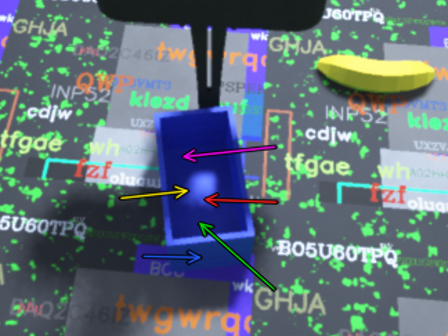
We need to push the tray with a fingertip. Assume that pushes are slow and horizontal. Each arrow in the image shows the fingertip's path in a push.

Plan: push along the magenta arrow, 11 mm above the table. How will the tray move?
It slides, and turns counterclockwise by about 35° (seen from above).
